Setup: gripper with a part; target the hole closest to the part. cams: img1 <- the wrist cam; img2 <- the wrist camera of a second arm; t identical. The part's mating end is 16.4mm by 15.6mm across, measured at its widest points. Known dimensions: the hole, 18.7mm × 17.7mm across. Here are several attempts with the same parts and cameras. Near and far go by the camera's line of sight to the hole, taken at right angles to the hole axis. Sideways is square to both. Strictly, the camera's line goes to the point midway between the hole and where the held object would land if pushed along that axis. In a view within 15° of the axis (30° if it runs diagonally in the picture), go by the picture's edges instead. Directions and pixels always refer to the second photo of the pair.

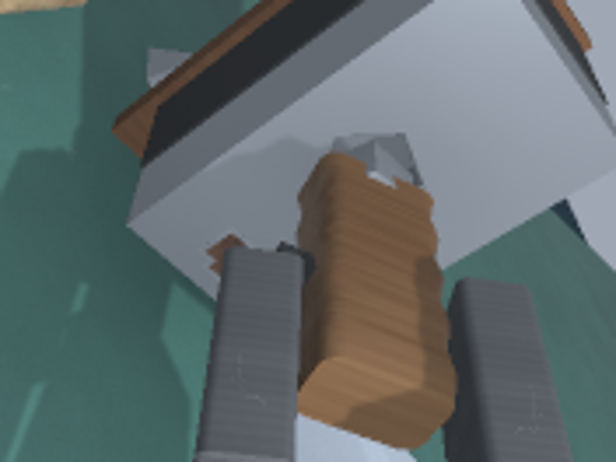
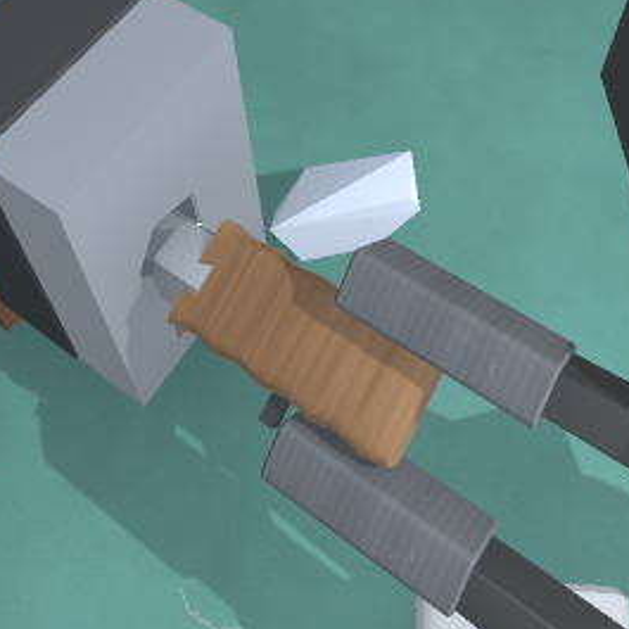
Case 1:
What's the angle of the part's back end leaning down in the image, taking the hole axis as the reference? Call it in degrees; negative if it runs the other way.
0

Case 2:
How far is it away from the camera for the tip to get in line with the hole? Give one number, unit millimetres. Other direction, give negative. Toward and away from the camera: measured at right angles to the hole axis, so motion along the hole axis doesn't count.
0.6

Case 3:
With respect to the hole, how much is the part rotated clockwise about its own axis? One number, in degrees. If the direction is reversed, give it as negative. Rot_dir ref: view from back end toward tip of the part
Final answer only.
-24

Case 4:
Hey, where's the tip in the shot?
(174, 252)

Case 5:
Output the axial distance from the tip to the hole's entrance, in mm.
2.2 mm

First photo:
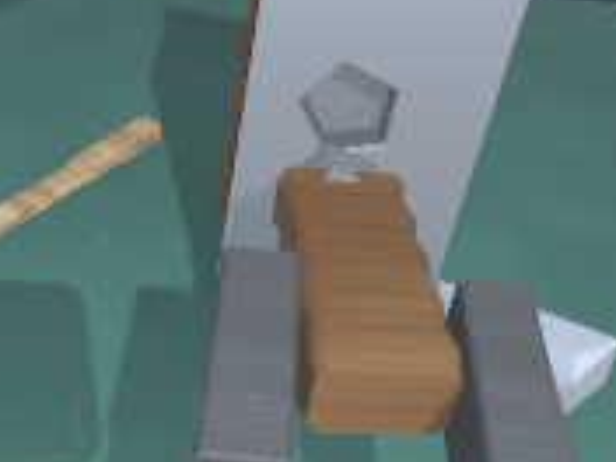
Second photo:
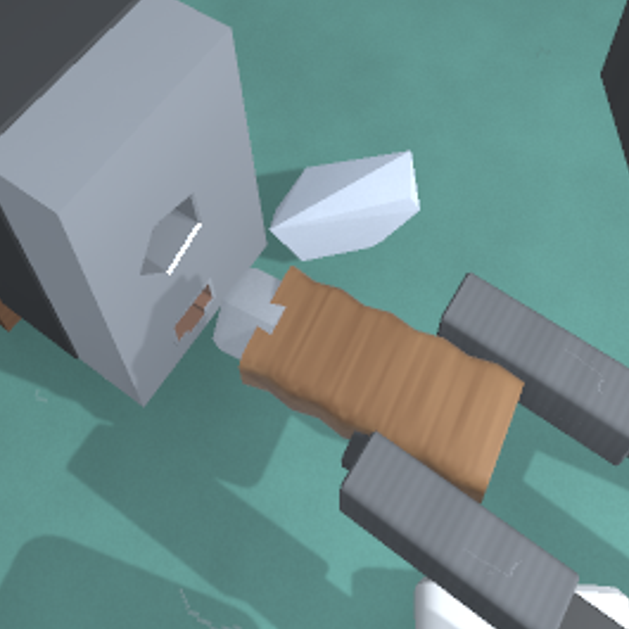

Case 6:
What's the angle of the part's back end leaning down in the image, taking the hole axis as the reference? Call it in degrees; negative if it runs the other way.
-6

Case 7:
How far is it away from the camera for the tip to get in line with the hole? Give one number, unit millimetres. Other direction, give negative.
-4.6

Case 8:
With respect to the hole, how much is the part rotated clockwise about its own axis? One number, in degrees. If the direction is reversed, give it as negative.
-2

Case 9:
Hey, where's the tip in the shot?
(231, 305)

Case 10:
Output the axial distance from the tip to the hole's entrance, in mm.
16.5 mm

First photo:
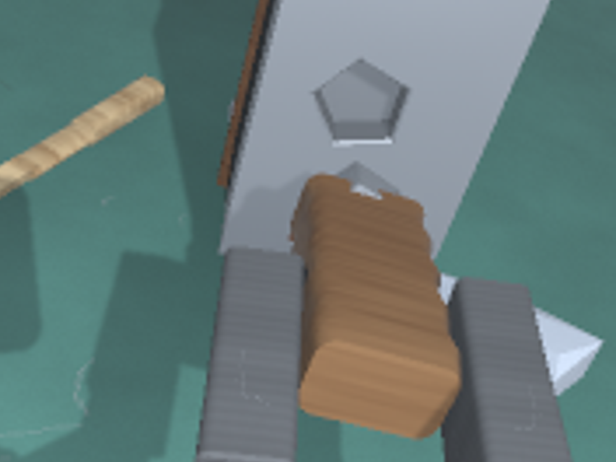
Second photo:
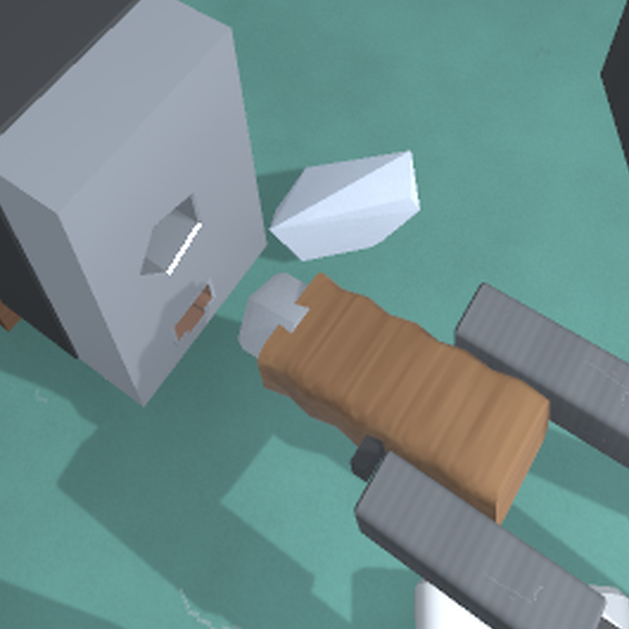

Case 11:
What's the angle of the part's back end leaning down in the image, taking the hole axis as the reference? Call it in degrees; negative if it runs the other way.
-3

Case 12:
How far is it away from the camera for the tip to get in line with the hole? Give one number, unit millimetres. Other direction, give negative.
-6.9

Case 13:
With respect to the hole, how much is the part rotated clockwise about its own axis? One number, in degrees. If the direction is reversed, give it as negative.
4

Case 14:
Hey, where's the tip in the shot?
(261, 309)

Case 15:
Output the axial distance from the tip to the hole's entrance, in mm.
21.4 mm

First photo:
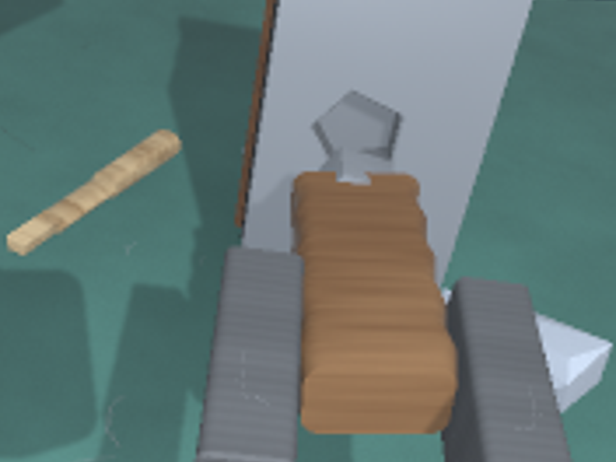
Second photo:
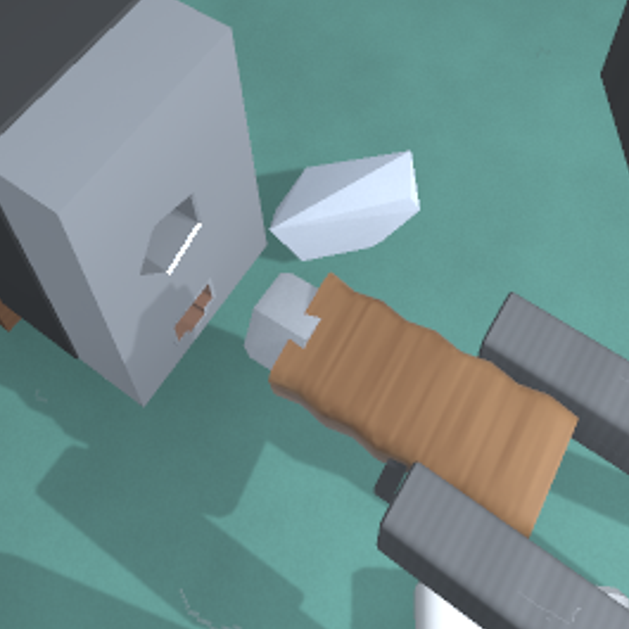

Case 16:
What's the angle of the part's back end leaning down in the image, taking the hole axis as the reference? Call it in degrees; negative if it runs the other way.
-2

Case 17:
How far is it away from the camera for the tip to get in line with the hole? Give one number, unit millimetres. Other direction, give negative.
5.0

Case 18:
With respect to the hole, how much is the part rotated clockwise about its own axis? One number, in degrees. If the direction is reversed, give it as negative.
-7

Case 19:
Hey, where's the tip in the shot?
(265, 310)

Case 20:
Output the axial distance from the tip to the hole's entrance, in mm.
26.2 mm
